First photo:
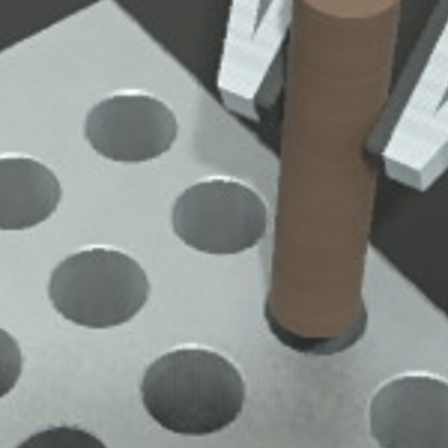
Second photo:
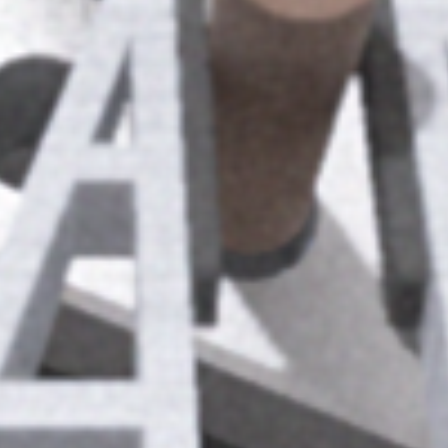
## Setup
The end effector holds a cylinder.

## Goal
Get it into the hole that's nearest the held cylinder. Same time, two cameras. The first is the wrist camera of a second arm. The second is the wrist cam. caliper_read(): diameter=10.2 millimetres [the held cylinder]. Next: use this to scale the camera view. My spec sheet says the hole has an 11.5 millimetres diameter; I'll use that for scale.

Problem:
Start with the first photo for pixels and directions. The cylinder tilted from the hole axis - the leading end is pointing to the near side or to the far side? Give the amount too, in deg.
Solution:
0 degrees
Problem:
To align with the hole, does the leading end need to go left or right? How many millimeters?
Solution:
0.4 mm right
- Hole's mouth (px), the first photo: [316, 311]
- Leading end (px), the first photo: [314, 301]
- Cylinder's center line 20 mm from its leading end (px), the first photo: [326, 186]
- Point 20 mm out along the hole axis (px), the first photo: [328, 199]
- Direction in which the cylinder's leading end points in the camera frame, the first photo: [0.02, 0.68, 0.73]
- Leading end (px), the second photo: [247, 189]
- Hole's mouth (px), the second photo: [244, 207]
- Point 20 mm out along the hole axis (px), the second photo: [263, 125]
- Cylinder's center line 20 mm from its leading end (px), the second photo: [267, 105]
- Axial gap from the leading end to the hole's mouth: 2.6 mm
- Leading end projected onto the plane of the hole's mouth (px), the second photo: [245, 198]
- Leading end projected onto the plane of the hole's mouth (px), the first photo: [312, 315]
